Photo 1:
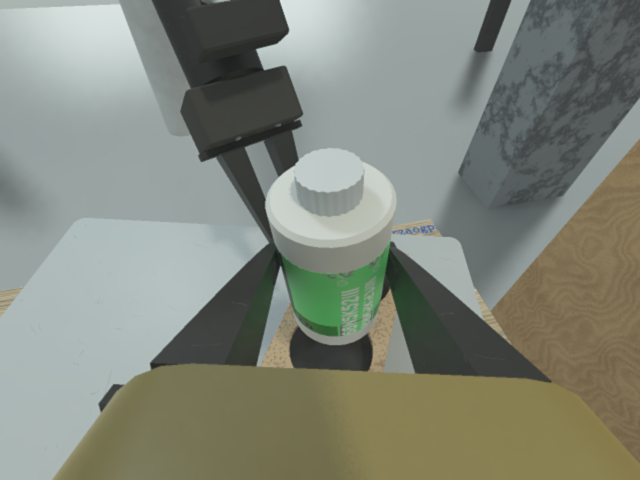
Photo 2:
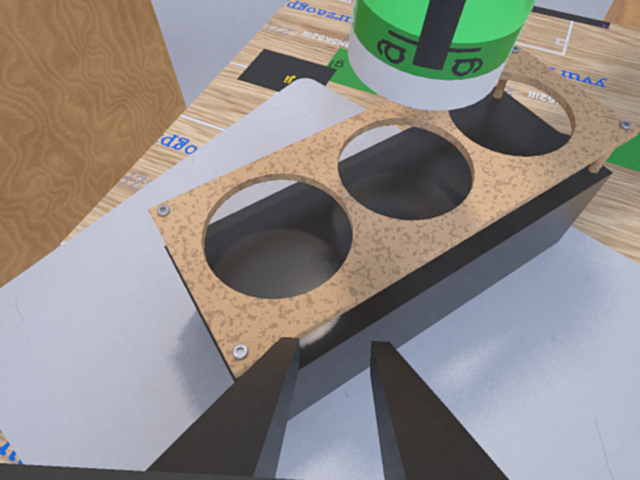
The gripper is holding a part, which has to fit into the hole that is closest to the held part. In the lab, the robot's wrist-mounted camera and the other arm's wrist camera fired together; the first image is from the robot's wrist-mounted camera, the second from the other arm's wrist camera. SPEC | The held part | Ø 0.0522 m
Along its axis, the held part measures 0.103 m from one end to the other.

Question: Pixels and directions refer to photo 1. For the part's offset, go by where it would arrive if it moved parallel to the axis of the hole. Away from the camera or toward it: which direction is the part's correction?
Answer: Toward the camera.
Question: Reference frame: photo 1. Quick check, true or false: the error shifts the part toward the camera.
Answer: False
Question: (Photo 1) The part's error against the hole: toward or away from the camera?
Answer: Away
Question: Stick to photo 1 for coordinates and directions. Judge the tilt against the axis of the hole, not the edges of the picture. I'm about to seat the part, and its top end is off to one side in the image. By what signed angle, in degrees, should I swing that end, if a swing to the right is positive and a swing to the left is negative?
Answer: 4°
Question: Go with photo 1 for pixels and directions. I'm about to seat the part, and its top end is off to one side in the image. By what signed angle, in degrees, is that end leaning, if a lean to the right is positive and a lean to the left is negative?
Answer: -4°
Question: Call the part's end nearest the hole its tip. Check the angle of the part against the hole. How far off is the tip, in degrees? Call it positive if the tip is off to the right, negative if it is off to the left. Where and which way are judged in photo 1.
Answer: +4°
